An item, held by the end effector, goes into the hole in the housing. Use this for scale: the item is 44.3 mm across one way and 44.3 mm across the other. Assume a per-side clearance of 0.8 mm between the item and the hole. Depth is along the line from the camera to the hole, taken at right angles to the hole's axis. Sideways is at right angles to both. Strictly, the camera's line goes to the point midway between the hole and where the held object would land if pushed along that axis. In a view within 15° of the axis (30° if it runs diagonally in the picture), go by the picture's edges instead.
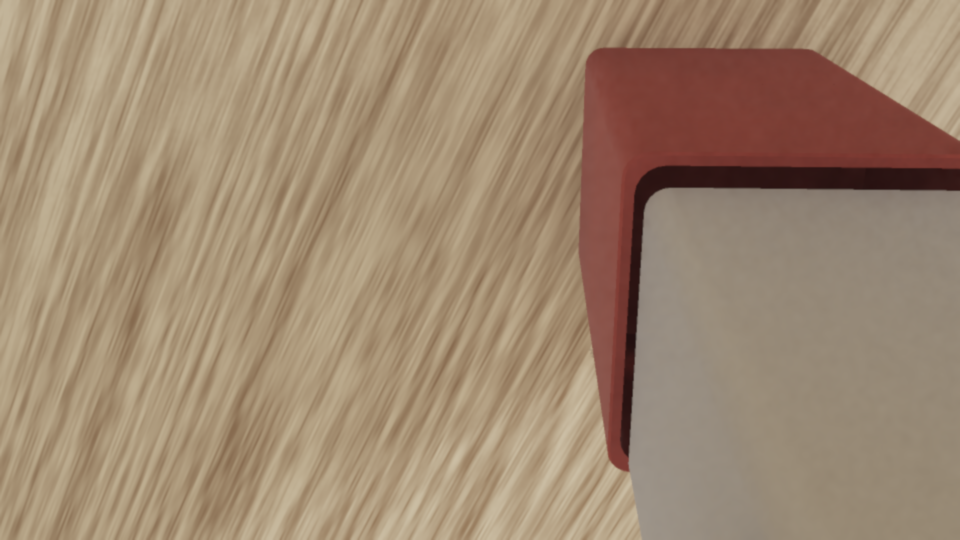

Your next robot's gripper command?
It's lined up and straight, so guide it straight in.

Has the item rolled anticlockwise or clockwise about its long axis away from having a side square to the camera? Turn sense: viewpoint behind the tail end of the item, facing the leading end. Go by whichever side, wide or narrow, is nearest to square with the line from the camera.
clockwise
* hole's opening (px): (791, 325)
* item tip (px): (800, 345)
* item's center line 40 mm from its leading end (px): (903, 523)
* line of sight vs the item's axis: 30°
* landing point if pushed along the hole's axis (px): (790, 329)
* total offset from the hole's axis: 0.6 mm
